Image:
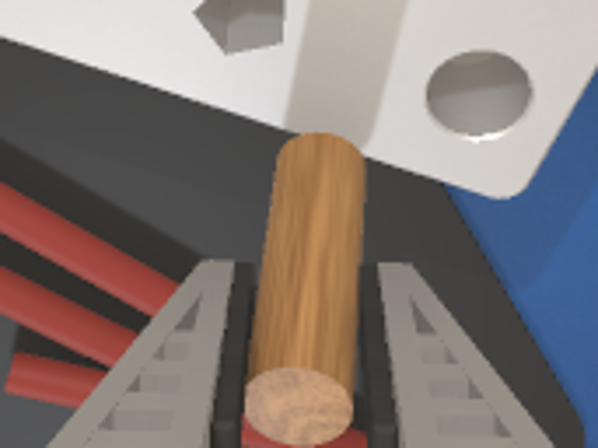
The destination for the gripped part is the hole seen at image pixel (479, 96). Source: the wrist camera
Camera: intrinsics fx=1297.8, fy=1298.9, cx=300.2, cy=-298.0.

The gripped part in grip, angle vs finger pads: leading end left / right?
Right
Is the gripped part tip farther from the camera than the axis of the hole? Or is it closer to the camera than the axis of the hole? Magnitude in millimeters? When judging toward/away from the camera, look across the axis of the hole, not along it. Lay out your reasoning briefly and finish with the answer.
Leading end at x=321, y=167, hole at x=479, y=96
Gap along the axis ≈ 2.8 mm
Pushed straight in, it lands at x=320, y=152
Its miss has a component of 42.1 px farther from the camera
Scale that way ≈ 6.17 px/mm
Offset = 42.1 / 6.17 = 6.8 mm
Final answer: Farther, 6.8 mm
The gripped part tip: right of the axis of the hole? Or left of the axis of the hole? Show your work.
Leading end at x=321, y=167, hole at x=479, y=96
Gap along the axis ≈ 2.8 mm
Pushed straight in, it lands at x=320, y=152
Its miss has a component of 163.4 px left
Scale that way ≈ 7.61 px/mm
Offset = 163.4 / 7.61 = 21.5 mm
Final answer: Left
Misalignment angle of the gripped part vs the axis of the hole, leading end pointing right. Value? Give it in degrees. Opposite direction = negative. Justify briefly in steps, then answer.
Leading end at x=321, y=167
30 mm back along its center line: x=301, y=364
If it were straight, that would be at x=324, y=359
The difference has a component of 24.2 px left
At about 9.11 px/mm, that's 24.2 / 9.11 = 2.7 mm
Its rear end leans asin(2.7 / 30) = 5° that way, so its leading end points right
Final answer: +5
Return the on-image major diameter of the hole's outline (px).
104 px
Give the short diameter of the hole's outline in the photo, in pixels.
84 px
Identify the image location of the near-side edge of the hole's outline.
x=476, y=53
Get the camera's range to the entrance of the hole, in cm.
17.8 cm
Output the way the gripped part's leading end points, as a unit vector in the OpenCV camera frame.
[0.09, -0.39, 0.92]
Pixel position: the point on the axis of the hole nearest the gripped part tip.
x=482, y=110
